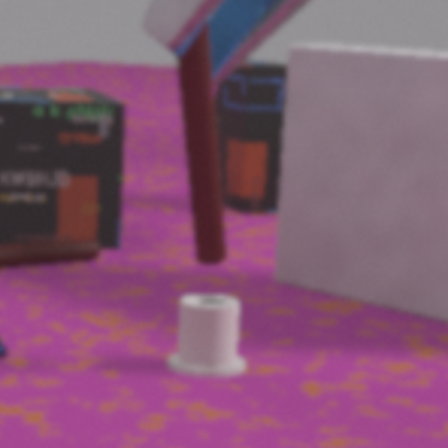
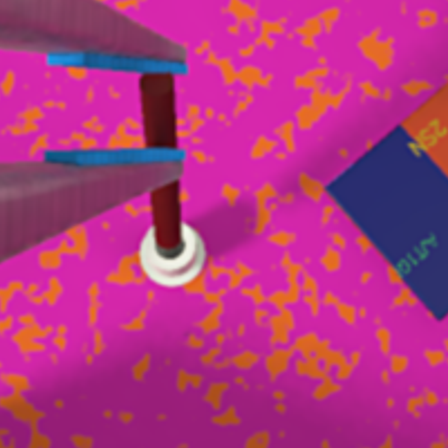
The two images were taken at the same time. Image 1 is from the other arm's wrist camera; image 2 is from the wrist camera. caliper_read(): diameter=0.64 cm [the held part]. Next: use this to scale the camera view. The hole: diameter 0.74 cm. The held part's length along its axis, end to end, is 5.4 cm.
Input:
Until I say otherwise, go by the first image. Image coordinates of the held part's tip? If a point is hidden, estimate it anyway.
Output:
[211, 257]
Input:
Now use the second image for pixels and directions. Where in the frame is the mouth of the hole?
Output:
[169, 244]
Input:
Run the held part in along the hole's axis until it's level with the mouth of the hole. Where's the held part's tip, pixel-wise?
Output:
[170, 244]
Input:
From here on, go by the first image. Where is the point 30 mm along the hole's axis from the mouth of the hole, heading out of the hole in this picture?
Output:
[217, 152]
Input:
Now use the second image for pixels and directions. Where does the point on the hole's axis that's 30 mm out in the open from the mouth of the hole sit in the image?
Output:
[162, 217]
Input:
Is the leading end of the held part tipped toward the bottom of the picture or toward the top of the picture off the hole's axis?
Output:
Down
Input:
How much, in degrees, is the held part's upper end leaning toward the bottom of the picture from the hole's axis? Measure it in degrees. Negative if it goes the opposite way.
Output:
-20
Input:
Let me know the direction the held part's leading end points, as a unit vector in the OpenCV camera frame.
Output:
[0.03, 0.68, 0.73]
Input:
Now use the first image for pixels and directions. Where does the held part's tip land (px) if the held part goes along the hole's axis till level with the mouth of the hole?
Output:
[209, 301]
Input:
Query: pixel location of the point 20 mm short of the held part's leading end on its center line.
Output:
[203, 167]
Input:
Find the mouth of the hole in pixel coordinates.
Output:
[209, 301]
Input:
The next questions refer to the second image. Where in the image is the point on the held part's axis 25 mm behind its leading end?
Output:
[163, 174]
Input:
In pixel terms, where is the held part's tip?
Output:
[168, 237]
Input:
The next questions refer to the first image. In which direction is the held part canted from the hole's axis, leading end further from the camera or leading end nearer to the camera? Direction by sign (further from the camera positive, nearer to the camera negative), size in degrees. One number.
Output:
19
